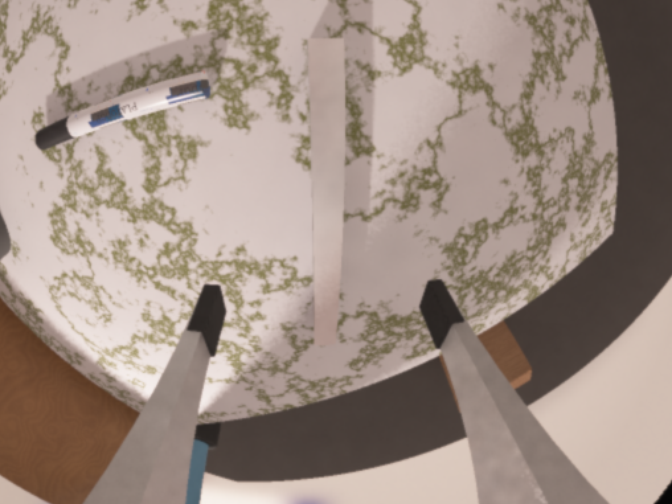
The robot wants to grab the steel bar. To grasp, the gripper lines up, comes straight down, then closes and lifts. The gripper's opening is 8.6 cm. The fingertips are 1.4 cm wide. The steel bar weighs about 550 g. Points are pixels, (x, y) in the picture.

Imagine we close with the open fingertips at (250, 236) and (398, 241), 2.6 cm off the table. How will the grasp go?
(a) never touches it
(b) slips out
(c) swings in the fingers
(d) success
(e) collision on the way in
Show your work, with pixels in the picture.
Way in: clear.
Between the pads: nothing. They close 0.7 cm short of it.
Answer: a
